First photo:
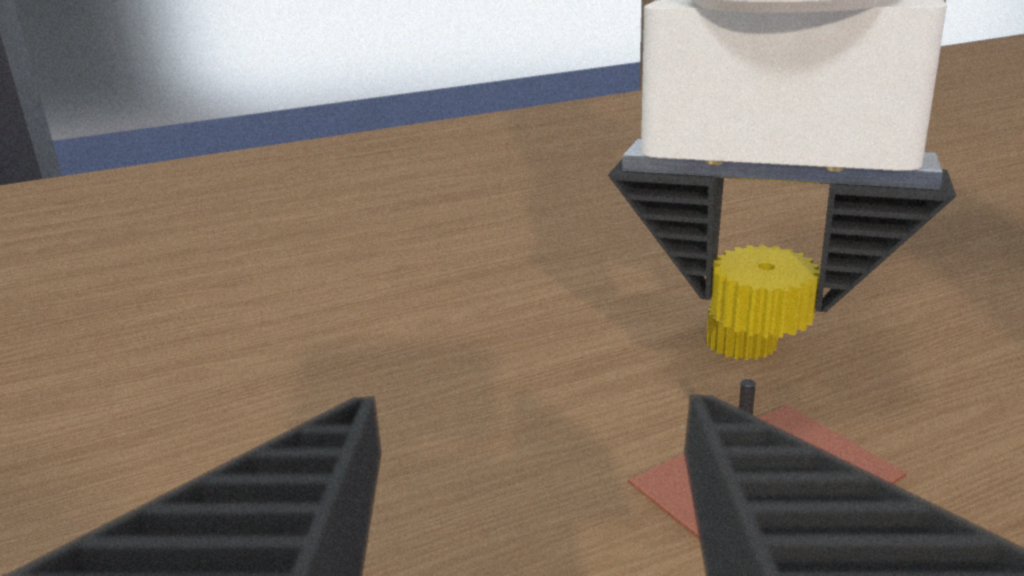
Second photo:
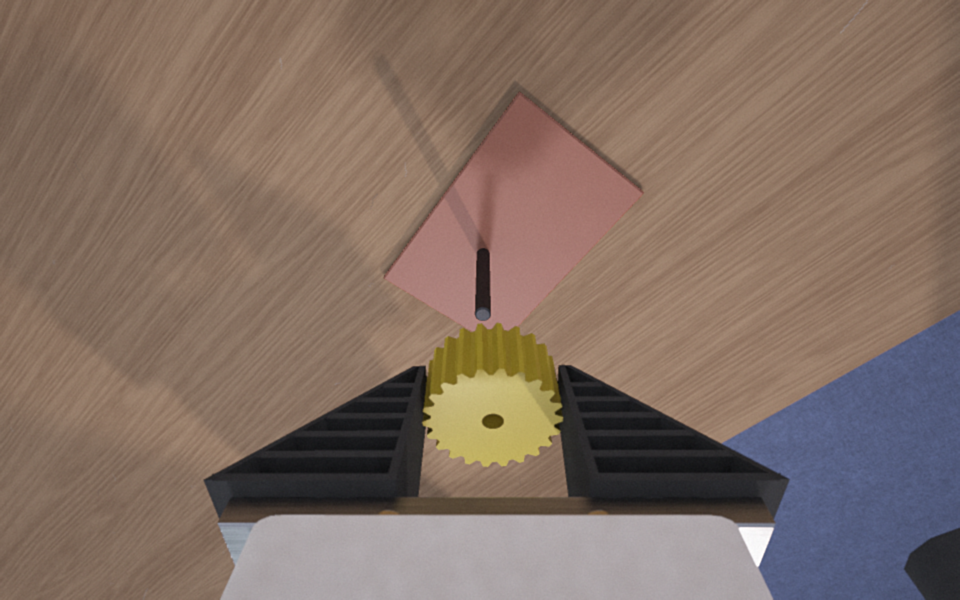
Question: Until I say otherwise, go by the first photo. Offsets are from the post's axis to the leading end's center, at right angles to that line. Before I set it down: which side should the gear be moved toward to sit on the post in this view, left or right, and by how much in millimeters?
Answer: Left, 2.3 millimeters

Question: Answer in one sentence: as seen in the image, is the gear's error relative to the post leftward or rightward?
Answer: Its error is rightward.

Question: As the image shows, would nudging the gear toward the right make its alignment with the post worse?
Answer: Yes

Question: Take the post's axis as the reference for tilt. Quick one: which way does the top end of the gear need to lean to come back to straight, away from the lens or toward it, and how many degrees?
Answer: Away from the lens, 3°
